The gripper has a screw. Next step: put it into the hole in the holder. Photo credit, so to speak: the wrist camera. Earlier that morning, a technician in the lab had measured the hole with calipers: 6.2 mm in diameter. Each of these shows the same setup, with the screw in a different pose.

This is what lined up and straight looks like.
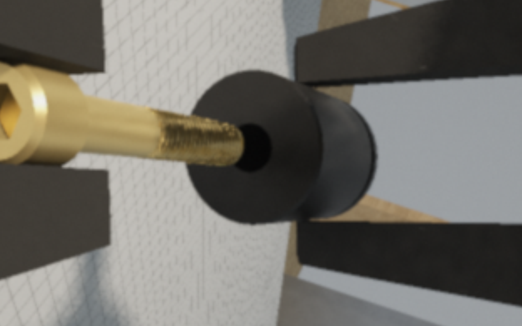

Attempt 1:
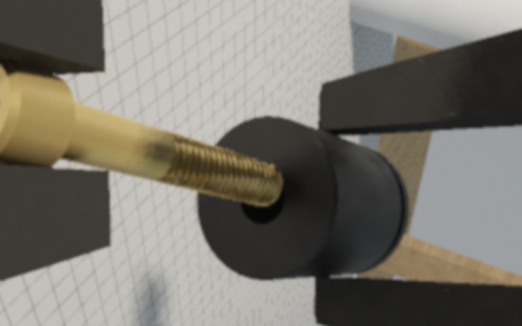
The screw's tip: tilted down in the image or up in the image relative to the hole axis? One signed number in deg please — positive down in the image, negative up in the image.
4

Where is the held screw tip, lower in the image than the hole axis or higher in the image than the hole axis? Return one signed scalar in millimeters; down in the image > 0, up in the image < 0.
-2

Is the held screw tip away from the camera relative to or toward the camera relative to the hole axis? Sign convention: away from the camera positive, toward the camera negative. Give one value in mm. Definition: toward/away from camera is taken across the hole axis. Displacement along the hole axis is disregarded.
-1
